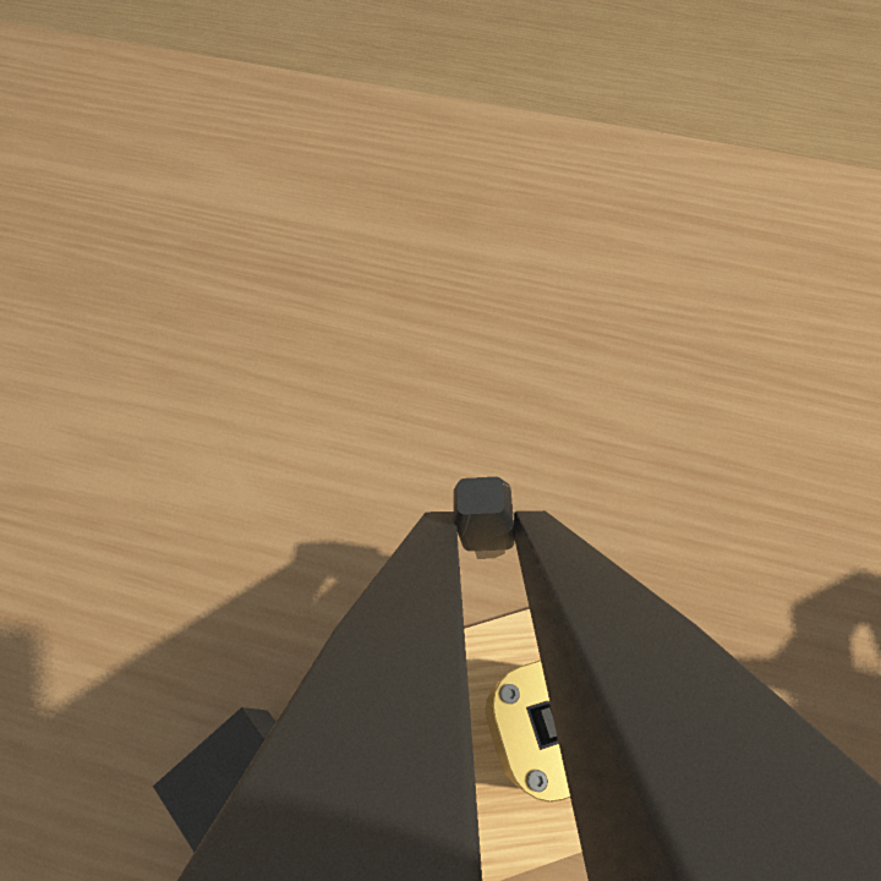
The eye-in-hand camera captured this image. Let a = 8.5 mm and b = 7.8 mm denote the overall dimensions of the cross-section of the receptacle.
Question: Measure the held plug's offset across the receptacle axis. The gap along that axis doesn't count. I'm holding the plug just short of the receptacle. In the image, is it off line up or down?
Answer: up
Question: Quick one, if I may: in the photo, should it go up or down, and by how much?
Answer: Down, 42.3 mm
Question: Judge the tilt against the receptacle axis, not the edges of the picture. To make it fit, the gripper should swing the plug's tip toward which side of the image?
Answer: Left
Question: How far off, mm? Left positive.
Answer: 13.7 mm
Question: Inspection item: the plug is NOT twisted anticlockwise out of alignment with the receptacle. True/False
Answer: True
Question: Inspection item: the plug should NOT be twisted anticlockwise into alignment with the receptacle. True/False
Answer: False
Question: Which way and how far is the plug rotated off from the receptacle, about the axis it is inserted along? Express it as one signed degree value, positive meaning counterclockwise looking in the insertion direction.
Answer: -15.8°
